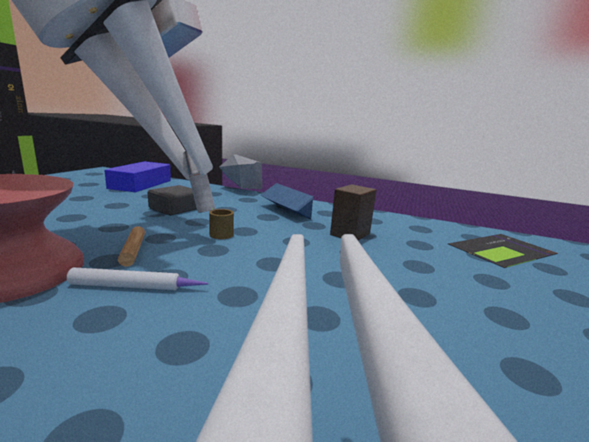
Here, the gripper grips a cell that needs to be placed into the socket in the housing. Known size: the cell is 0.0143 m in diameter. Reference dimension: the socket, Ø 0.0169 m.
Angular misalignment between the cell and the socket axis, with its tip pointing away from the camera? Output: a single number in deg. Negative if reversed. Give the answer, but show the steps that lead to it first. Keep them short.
If it were straight, the cell would be seen about 73° from end-on
It's seen about 91° from end-on
Its top leans 91 - 73 = 18° farther from the camera, so its tip points closer to the camera
So: -18
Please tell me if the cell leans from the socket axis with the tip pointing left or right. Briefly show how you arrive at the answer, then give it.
Tip at (206, 211)
30 mm back along its center line: (197, 175)
If it were straight, that would be at (206, 174)
The difference has a component of 9.0 px left
At about 1.3 px/mm, that's 9.0 / 1.3 = 6.9 mm
Its top leans asin(6.9 / 30) = 13° that way, so its tip points right
So: Right
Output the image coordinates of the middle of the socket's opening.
(221, 212)
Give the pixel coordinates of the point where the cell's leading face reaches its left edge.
(198, 213)
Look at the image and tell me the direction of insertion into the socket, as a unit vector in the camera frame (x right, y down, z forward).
[-0.07, 0.95, 0.31]
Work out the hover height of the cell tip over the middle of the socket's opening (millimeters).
4.6
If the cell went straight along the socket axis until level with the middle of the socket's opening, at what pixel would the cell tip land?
(207, 216)
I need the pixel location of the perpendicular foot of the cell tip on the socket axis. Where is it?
(221, 207)
